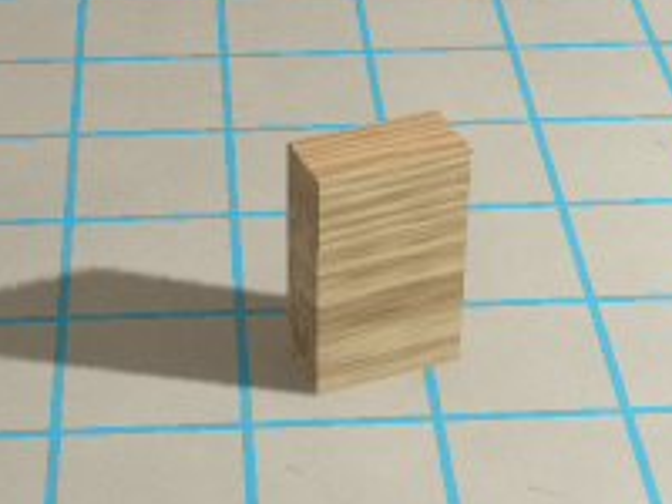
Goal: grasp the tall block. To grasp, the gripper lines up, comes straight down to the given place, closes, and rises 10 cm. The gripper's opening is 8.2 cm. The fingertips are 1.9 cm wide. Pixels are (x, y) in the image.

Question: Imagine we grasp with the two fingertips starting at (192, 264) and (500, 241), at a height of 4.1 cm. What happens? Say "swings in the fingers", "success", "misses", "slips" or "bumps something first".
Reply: success
